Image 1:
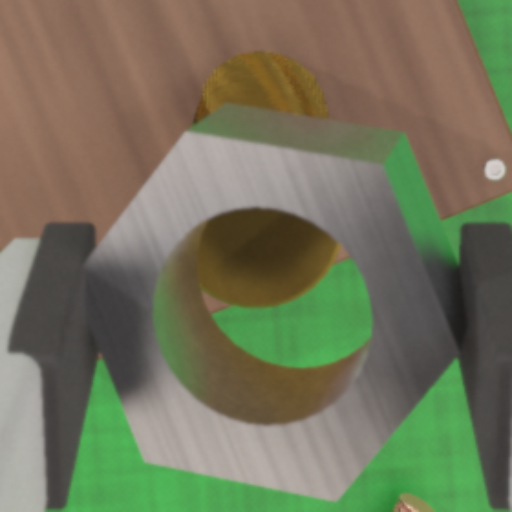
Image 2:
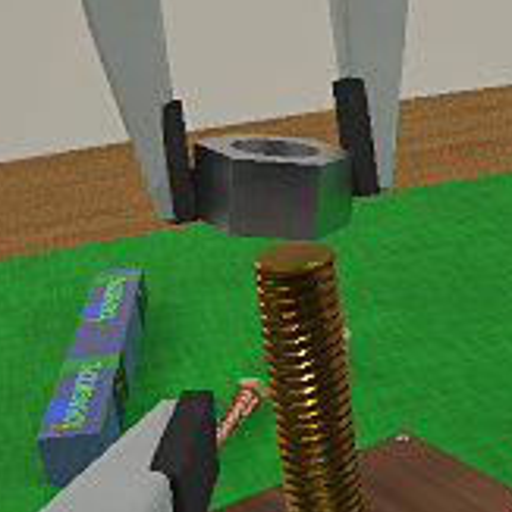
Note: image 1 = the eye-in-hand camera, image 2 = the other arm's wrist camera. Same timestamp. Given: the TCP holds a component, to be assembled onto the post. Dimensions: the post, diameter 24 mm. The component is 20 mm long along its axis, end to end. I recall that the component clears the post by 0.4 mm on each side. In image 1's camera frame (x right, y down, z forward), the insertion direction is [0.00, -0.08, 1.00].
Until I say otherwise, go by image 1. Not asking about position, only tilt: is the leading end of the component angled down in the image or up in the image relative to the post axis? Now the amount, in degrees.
0°
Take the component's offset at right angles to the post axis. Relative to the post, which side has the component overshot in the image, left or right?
Right
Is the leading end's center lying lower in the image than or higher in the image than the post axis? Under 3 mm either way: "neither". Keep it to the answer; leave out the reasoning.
Lower
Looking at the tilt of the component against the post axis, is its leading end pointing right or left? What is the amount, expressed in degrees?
Right, 11°
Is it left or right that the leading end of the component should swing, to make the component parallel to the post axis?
Left
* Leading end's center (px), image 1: (294, 269)
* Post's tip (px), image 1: (255, 222)
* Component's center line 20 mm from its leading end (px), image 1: (261, 315)
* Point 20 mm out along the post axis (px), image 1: (253, 261)
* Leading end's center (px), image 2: (269, 220)
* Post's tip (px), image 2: (293, 254)
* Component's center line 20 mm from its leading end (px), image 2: (275, 149)
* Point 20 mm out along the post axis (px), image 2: (285, 184)
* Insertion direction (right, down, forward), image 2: [0.08, 0.95, 0.30]
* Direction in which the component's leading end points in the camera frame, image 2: [-0.11, 0.96, 0.25]
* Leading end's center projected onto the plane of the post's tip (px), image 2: (273, 253)
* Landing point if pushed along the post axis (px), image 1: (294, 250)
